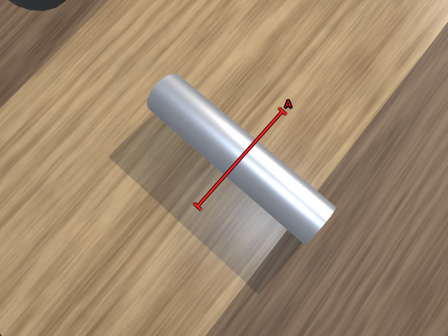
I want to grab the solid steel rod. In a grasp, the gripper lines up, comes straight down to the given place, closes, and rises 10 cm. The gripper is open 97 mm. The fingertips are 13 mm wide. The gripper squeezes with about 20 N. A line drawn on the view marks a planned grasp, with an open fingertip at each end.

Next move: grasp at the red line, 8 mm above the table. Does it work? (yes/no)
yes
